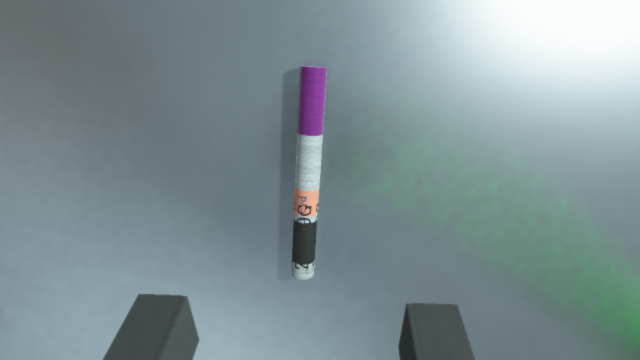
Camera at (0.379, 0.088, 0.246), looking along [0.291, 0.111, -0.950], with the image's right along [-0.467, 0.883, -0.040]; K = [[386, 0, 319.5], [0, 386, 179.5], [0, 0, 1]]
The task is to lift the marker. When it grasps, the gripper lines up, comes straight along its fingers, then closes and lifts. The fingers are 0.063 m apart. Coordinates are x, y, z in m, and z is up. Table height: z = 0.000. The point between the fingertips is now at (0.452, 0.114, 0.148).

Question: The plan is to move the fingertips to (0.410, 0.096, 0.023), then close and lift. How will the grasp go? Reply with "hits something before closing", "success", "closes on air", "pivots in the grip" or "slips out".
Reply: closes on air

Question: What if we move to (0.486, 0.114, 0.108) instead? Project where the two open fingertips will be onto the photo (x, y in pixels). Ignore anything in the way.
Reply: (197, 315) and (344, 320)

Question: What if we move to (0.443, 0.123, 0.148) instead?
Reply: (230, 307) and (441, 314)
